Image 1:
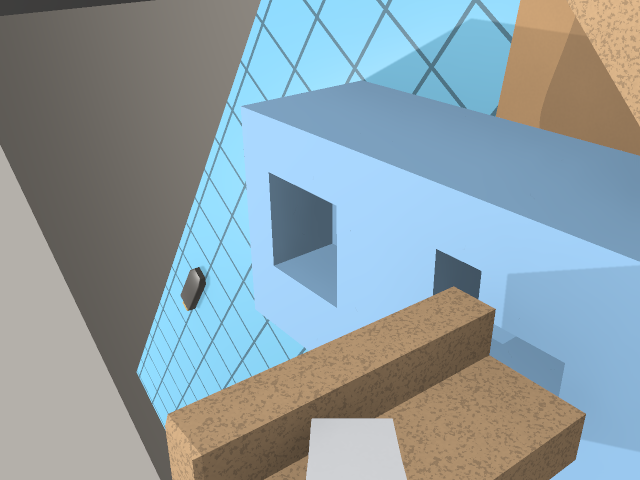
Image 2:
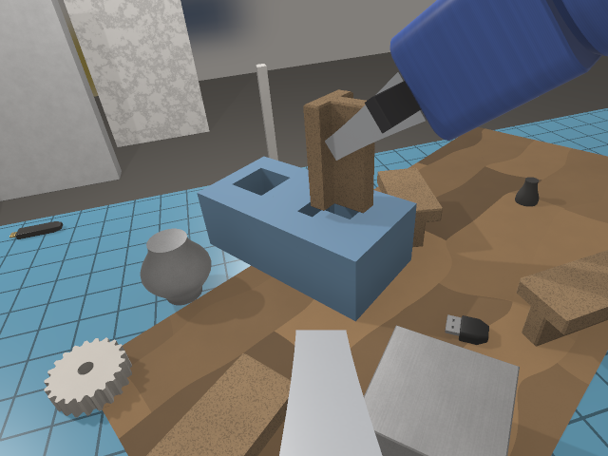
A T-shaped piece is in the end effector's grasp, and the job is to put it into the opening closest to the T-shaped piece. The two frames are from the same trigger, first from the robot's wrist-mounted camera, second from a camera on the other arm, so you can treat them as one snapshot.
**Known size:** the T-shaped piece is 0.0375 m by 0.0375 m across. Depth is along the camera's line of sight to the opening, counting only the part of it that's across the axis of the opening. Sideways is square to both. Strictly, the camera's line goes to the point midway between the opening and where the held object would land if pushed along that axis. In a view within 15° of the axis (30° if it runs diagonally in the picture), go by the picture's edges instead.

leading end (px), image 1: [511, 388]
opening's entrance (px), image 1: [490, 348]
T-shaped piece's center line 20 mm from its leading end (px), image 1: [451, 425]
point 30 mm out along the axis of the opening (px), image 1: [403, 399]
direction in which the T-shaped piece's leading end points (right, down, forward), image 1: [0.80, -0.27, 0.54]
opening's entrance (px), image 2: [333, 206]
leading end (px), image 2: [346, 203]
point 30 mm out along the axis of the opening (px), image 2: [332, 171]
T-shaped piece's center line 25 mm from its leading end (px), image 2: [346, 172]
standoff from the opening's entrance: 7.7 mm
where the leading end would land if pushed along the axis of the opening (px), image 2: [346, 212]
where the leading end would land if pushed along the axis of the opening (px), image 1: [532, 375]
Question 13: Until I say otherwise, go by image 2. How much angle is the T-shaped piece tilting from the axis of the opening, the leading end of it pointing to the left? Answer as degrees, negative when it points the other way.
0
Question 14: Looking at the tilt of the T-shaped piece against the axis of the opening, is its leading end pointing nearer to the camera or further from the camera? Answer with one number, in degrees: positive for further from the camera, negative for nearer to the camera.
-1
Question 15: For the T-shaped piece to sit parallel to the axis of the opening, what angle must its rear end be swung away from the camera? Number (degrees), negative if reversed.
-1
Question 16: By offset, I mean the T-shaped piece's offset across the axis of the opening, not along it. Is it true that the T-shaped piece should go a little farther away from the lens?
Yes
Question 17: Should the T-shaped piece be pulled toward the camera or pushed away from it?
pushed
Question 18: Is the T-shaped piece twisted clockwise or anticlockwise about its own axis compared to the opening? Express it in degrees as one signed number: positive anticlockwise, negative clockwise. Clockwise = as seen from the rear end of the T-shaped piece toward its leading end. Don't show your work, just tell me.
0
